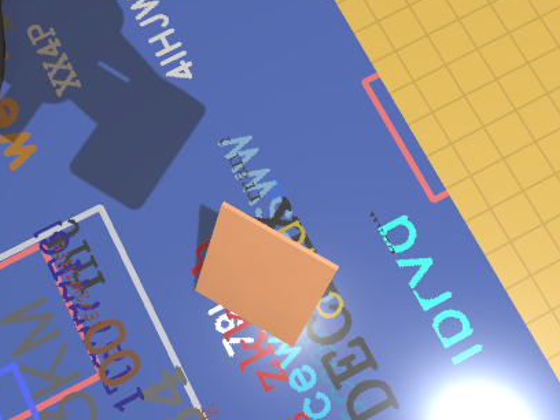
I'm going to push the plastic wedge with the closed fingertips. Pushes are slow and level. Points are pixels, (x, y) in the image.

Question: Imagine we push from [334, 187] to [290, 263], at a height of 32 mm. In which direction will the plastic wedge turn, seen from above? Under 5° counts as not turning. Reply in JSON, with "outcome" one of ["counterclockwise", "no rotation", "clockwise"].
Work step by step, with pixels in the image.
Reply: In the image, it goes mostly down.
The center of mass is at [268, 270]. Projected to the push's height, it's at [266, 266].
The push's line passes right of the center of mass.
Pushing down, right of the center of mass, turns it clockwise.
Answer: {"outcome": "clockwise"}
